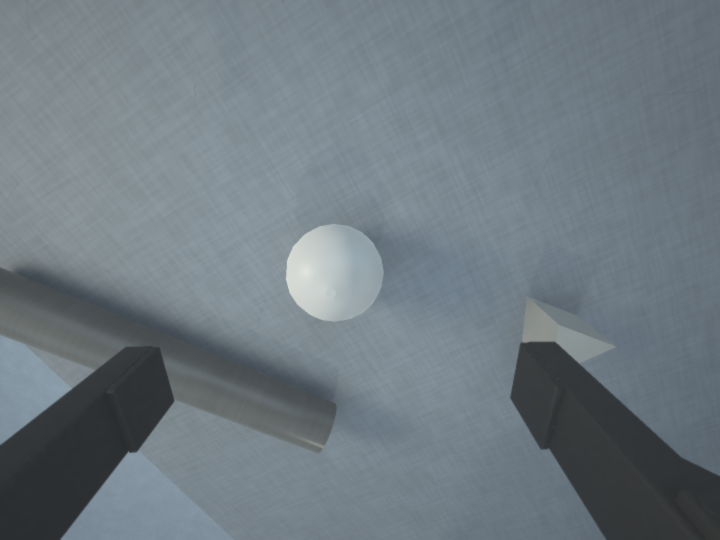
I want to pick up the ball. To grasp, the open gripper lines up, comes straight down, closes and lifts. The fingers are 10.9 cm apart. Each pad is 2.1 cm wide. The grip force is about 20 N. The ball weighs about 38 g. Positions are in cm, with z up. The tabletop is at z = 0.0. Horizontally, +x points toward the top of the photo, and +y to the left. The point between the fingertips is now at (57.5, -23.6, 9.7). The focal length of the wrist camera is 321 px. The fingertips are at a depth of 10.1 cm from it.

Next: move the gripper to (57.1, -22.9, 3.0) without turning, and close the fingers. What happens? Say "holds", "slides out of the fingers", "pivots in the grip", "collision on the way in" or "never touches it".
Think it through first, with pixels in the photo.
Open fingertips: (230, 296) and (441, 293)
Their height above the table: 3.0 cm
Way in: clear.
The fingers overlap it by 2.0 cm from their tips.
Width at the pads: 4.8 cm
Once gripped, the pads press on it about 15° from head-on.
Weight: about 38 g
Center of mass: (335, 272), 1.0 cm horizontally from the middle of where it's gripped
The pads can hold that.
Answer: holds

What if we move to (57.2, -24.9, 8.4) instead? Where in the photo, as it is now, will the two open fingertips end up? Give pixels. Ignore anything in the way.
(227, 359) and (535, 355)
